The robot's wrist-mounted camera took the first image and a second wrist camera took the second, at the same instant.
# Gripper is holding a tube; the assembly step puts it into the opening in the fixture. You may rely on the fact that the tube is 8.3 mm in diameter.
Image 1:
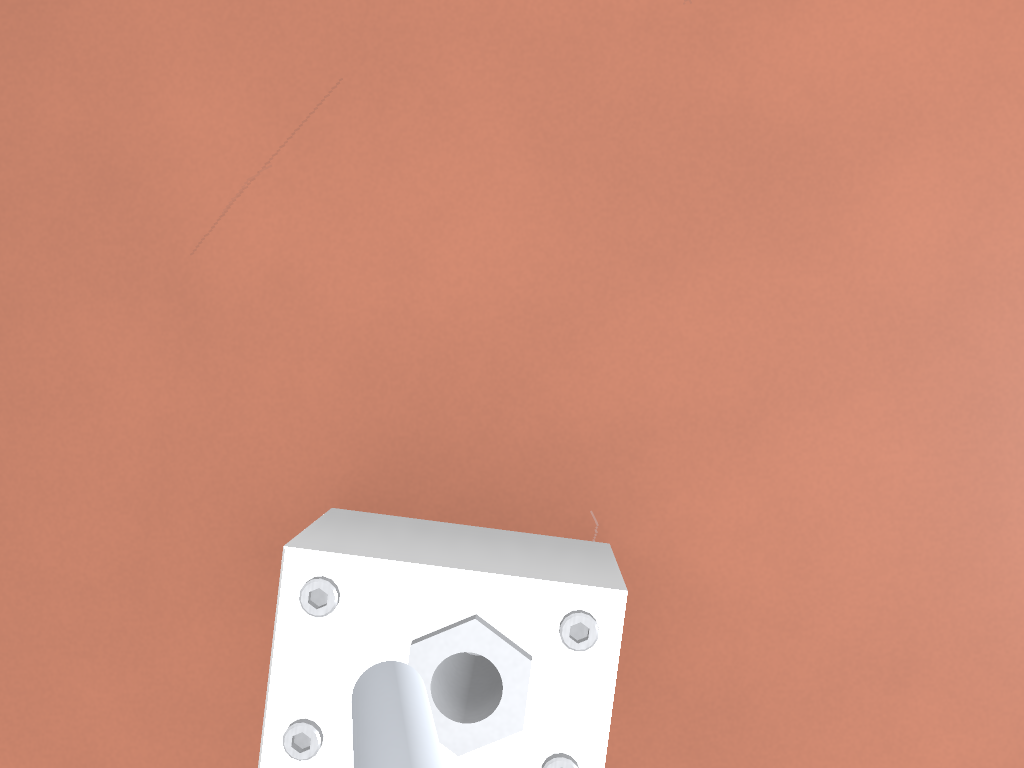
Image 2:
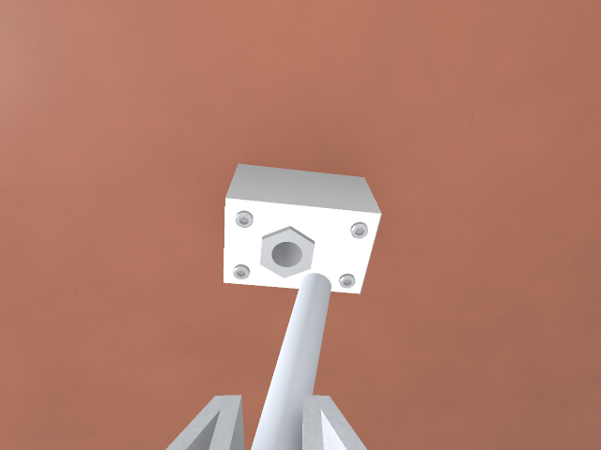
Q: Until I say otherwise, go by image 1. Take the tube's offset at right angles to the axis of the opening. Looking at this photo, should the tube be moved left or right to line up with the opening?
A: It should be moved right.
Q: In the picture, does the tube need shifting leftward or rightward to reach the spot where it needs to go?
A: It needs shifting rightward.
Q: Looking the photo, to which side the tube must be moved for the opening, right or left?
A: Right
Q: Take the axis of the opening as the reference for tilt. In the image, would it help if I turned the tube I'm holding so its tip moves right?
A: Yes
